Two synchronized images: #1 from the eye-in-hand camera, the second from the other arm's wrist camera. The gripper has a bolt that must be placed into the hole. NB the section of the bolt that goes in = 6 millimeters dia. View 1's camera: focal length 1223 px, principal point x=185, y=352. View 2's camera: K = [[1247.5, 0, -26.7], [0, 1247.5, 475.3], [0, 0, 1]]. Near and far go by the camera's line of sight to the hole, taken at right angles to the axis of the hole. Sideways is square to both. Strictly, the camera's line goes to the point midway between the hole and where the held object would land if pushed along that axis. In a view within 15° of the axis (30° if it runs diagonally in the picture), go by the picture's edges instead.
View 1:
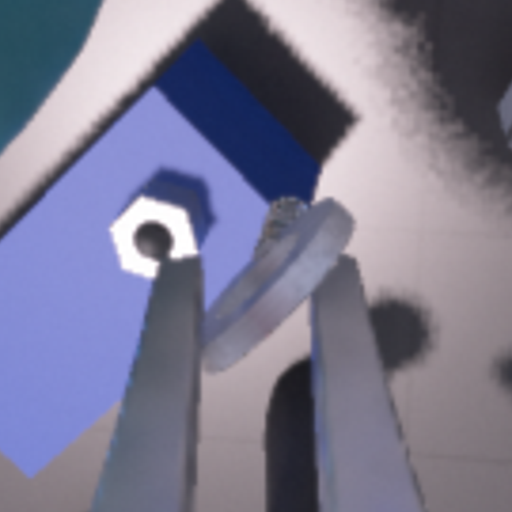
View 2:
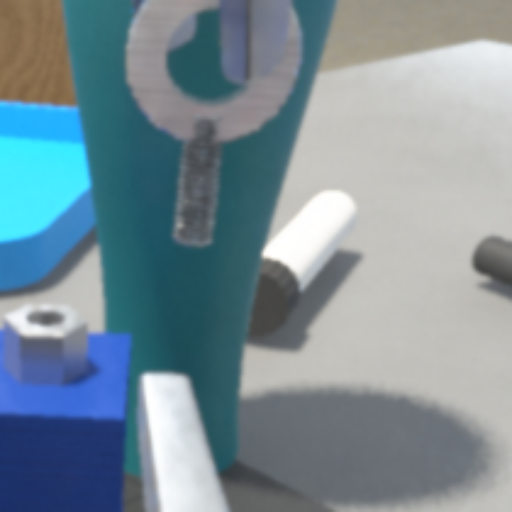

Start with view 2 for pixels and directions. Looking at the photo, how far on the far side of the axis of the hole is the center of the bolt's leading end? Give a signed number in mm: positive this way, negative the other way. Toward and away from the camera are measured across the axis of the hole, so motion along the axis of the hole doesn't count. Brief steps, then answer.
View 2: tip at x=192, y=239, hole at x=45, y=318
View 1: tip at x=288, y=217, hole at x=153, y=240
Let g be the gap along the axis, d the offset away from view 2's camera, and s the offset to the right in view 2
s ≈ 23.1 mm
In view 2 it looks 12.1 mm out along the axis: 0.92 g + 0.39 d - 0.02 s = 12.1
In view 1 it looks 13.8 mm across the axis (right is positive): -0.98 d + 0.21 s = 13.8
Solving: g = 17.5 mm, d = -9.1 mm
Final answer: -9.1
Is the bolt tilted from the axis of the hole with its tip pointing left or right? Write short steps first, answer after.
Tip at x=192, y=239
30 mm back along its center line: x=214, y=36
If it were straight, that would be at x=207, y=36
The difference has a component of 7.4 px right
At about 7.15 px/mm, that's 7.4 / 7.15 = 1.0 mm
Its tail end leans asin(1.0 / 30) = 2° that way, so its tip points left
Final answer: Left
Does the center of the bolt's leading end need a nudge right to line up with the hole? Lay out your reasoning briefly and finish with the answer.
Tip at x=192, y=239, hole at x=45, y=318
Gap along the axis ≈ 17.6 mm
Pushed straight in, it lands at x=185, y=344
Its miss has a component of 140.6 px right
Scale that way ≈ 6.1 px/mm
Offset = 140.6 / 6.1 = 23.0 mm
Final answer: No
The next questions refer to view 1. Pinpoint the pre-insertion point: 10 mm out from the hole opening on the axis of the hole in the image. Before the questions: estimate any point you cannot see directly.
x=139, y=262
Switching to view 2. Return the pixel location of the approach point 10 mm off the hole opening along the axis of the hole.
x=46, y=262
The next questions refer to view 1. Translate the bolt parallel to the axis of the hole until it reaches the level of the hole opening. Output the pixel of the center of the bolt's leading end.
x=300, y=179
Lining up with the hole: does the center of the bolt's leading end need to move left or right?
Left
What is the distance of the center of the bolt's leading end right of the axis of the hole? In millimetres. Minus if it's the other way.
16.0
